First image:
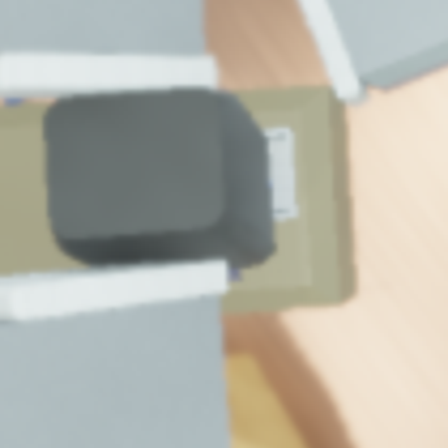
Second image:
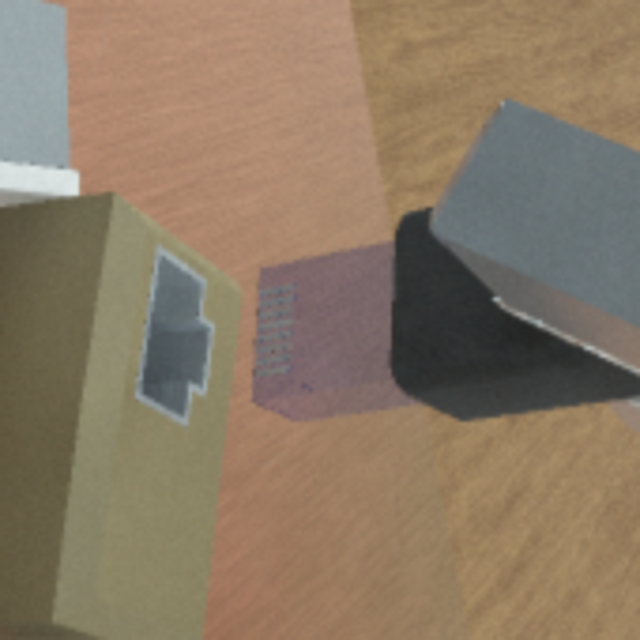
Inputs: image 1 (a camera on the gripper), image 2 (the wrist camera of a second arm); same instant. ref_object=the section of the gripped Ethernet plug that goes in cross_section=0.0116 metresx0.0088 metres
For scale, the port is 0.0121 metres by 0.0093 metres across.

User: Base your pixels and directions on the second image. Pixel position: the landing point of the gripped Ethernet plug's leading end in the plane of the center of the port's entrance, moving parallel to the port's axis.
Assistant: [195, 350]

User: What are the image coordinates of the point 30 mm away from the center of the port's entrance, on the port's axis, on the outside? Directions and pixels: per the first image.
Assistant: [153, 181]

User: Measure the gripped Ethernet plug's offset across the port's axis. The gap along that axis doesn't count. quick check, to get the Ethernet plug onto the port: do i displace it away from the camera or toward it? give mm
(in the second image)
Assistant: toward the camera, 3.6 mm

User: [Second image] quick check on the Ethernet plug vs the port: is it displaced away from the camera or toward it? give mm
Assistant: away from the camera, 3.6 mm

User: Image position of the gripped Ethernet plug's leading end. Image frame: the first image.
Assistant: [210, 221]

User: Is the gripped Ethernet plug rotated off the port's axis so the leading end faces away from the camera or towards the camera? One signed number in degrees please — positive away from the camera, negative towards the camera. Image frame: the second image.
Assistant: 7

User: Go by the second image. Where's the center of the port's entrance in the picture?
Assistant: [171, 336]

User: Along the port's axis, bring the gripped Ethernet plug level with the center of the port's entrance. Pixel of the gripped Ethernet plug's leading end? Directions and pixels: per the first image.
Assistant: [226, 218]

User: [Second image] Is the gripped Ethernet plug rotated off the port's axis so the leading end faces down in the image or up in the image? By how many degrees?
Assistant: 6° down

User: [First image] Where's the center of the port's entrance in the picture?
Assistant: [223, 177]

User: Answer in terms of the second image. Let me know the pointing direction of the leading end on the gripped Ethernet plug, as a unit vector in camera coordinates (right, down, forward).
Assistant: [-0.89, 0.13, 0.45]

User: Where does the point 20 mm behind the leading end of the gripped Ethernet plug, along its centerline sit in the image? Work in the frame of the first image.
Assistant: [173, 192]

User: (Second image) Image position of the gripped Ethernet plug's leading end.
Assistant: [277, 345]

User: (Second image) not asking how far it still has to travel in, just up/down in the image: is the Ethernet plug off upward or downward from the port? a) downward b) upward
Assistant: a

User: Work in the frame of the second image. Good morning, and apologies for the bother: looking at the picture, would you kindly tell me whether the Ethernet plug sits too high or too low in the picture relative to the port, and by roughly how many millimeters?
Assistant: Too low, by 1.3 mm

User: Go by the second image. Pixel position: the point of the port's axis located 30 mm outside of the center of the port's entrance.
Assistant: [507, 315]

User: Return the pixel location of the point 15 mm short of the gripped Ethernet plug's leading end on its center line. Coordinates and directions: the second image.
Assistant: [430, 318]
